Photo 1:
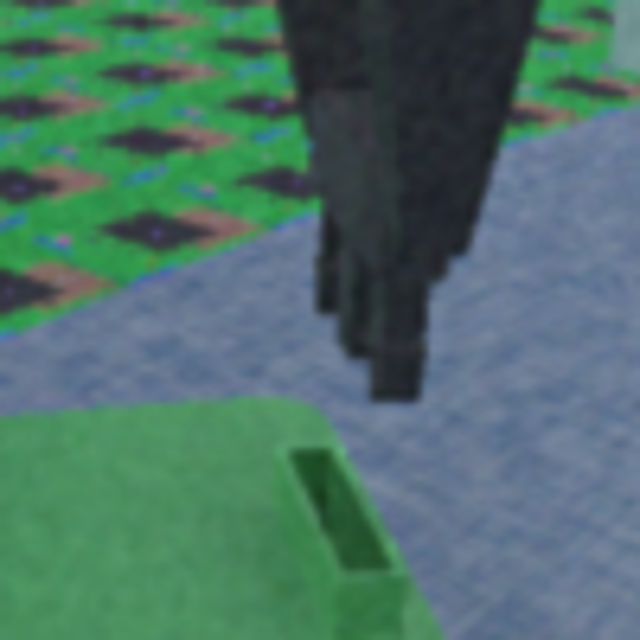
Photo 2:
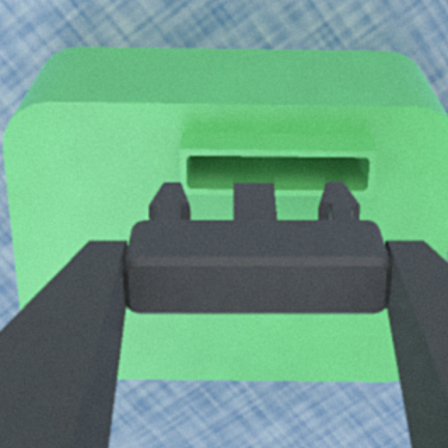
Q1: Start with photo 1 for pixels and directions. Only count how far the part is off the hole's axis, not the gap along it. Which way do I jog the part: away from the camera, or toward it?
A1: toward
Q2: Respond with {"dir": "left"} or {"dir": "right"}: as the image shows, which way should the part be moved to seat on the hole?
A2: {"dir": "left"}
